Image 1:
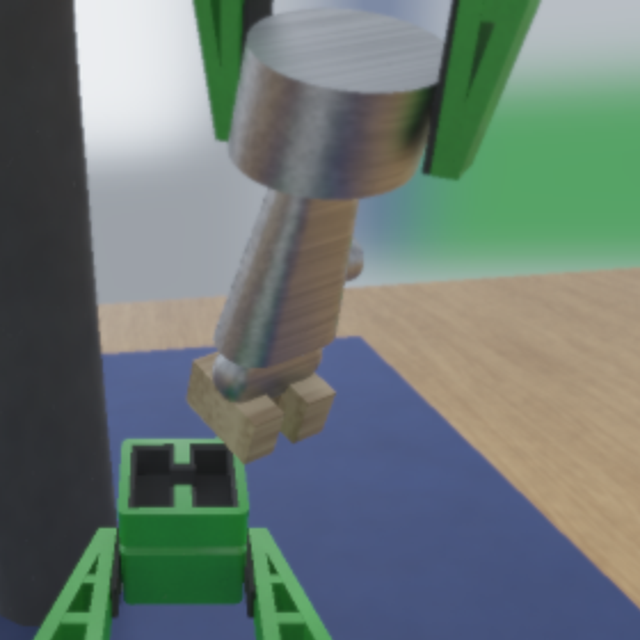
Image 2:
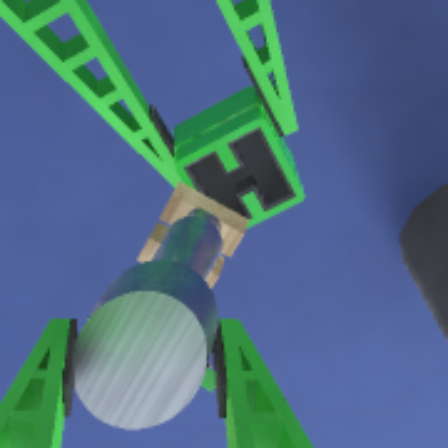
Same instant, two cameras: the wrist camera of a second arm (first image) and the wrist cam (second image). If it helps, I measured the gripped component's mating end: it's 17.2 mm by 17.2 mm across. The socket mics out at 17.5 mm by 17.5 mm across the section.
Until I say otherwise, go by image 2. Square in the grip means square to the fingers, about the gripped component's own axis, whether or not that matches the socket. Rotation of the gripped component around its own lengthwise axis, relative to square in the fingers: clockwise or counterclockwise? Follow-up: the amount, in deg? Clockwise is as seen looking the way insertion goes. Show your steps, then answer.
Across its tip, its midline runs from [164, 213] to [228, 249]
Square in the fingers, that would run from [160, 228] to [233, 234]
So it's rolled about 26° clockwise
Answer: 26° clockwise

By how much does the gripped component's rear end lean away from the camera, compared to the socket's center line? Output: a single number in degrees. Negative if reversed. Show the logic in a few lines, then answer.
Tip at [196, 231]
50 mm back along its center line: [150, 334]
If it were straight, that would be at [206, 359]
The difference has a component of 28.5 px towards the camera
At about 4.72 px/mm, that's 28.5 / 4.72 = 6.0 mm
Its rear end leans asin(6.0 / 50) = 7° that way, so its tip points away from the camera
Answer: -7

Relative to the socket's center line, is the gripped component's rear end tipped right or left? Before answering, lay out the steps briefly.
Tip at [196, 231]
50 mm back along its center line: [150, 334]
If it were straight, that would be at [206, 359]
The difference has a component of 51.5 px left
At about 5.66 px/mm, that's 51.5 / 5.66 = 9.1 mm
Its rear end leans asin(9.1 / 50) = 10° that way, so its tip points right
Answer: left

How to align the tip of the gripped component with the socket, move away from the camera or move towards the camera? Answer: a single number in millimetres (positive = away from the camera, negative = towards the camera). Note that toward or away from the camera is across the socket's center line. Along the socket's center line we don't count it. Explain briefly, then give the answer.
Image 2: tip at [196, 231], socket at [240, 181]
Image 1: tip at [253, 418], socket at [182, 474]
Let g be the gap along the axis, d the offset away from image 2's camera, and s the offset to the right in image 2
s ≈ -11.1 mm
In image 2 it looks 8.7 mm out along the axis: 0.41 g + 0.91 d + 0.06 s = 8.7
In image 1 it looks 9.6 mm out along the axis: 0.8 g + 0.56 d + 0.2 s = 9.6
Solving: g = 11.1 mm, d = 5.3 mm
Answer: -5.3

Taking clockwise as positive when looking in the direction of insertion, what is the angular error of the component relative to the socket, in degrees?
-34°

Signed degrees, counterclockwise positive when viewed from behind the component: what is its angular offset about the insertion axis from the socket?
+34
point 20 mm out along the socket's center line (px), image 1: [182, 377]
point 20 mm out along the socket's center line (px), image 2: [247, 220]
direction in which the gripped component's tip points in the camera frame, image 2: [0.20, -0.47, 0.86]
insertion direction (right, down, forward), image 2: [0.01, -0.56, 0.83]
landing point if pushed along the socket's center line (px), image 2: [194, 209]
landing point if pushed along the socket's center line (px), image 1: [249, 470]
